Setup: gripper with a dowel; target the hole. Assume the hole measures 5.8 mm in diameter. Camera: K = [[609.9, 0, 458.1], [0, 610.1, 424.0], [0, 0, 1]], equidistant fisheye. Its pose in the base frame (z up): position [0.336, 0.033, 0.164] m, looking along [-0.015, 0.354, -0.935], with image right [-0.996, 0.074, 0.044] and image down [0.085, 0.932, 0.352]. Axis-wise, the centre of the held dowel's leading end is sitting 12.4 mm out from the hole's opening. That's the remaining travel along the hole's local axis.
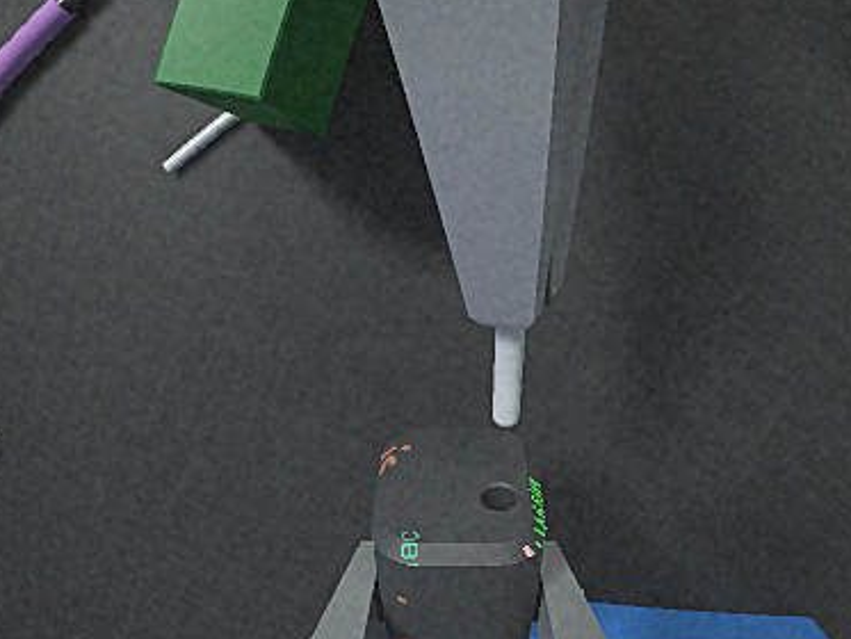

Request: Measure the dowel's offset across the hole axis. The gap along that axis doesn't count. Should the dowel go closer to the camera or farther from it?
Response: Closer
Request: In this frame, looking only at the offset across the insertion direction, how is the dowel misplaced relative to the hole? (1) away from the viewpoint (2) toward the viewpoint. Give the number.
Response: 1
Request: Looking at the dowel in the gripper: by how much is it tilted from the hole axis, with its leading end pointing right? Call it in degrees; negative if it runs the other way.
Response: 0
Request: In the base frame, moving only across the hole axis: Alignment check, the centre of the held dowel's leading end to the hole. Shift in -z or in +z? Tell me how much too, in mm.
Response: +z, 3.0 mm
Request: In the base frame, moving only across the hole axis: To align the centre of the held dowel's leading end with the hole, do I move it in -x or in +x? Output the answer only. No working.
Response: +x
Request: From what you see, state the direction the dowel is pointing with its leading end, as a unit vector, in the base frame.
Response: [0.06, 0.95, -0.29]
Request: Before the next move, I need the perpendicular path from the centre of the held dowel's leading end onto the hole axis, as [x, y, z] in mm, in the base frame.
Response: [0.8, 0.9, 3.0]
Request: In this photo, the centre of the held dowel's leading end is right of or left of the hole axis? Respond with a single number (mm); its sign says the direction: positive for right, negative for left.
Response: 0.3
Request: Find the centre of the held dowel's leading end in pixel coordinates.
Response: (505, 424)
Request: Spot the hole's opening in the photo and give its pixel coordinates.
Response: (499, 496)
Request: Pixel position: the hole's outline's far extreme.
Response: (500, 484)
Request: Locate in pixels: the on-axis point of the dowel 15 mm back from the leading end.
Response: (509, 340)
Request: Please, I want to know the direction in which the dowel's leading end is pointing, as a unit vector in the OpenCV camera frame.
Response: [0.00, 0.79, 0.61]
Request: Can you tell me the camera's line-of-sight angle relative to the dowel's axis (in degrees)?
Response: 52°
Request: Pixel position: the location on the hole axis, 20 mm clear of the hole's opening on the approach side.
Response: (505, 395)
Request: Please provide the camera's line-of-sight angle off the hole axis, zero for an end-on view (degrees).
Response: 46°
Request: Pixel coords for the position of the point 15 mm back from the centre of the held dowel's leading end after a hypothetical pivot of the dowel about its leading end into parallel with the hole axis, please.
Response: (510, 339)
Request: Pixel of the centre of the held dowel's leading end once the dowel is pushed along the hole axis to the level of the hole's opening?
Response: (501, 483)
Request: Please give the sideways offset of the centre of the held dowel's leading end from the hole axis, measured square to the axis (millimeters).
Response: 3.2 mm
